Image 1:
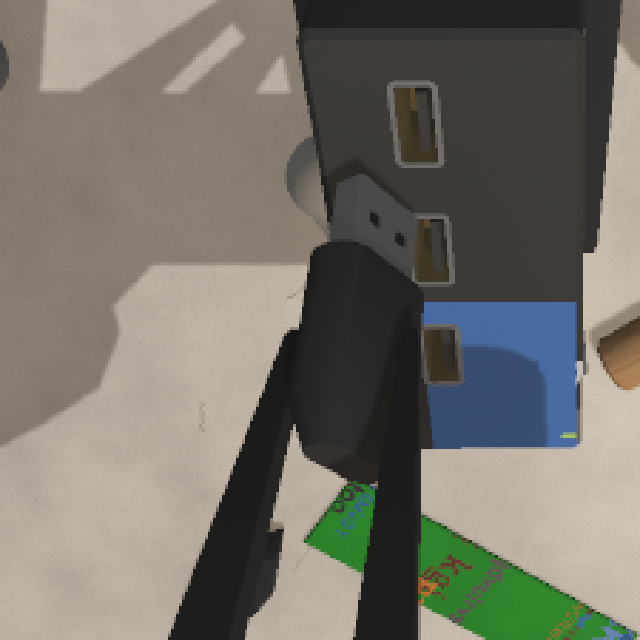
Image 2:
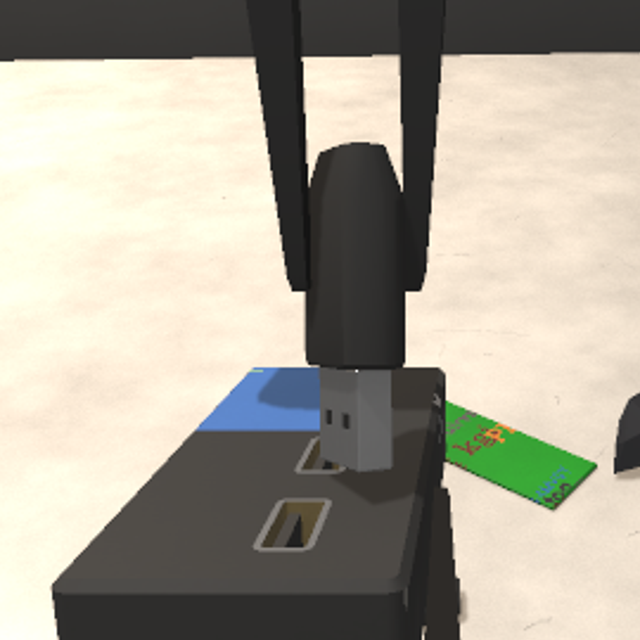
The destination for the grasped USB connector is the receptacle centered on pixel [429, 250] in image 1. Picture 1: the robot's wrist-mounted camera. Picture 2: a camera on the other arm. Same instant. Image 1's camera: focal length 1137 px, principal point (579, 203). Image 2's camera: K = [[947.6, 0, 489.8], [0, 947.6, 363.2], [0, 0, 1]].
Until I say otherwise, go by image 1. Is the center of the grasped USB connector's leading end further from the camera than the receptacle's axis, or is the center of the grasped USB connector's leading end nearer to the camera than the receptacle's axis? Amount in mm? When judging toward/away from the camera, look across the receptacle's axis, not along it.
Nearer, 11 mm
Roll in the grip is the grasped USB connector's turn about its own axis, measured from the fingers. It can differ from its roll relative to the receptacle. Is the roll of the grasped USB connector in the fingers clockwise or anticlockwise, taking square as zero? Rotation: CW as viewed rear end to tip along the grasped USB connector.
Anticlockwise
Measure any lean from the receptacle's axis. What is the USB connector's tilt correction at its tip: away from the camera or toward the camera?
The tip needs 11° away from the camera.
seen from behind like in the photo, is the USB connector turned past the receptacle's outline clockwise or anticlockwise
anticlockwise
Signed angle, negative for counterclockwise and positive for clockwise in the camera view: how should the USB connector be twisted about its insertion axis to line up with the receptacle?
32°
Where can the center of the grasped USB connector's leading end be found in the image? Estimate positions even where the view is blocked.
(378, 200)
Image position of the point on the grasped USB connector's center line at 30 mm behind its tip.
(353, 400)
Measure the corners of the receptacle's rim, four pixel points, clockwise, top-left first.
(408, 218), (444, 218), (450, 281), (416, 281)
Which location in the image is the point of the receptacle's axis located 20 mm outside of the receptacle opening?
(415, 355)
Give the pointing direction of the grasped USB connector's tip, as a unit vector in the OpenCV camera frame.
[-0.01, -0.79, 0.61]
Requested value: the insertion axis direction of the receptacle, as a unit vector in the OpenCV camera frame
[-0.01, -0.65, 0.76]
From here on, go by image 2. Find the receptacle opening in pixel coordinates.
(327, 454)
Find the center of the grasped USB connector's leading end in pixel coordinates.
(355, 464)
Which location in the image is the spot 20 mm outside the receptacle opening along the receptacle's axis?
(320, 310)
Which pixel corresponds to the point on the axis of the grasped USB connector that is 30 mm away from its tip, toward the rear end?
(352, 217)
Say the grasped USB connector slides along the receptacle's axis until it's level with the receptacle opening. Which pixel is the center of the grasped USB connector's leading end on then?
(356, 489)
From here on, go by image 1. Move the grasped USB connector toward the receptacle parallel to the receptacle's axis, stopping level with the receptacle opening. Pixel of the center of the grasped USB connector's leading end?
(381, 185)
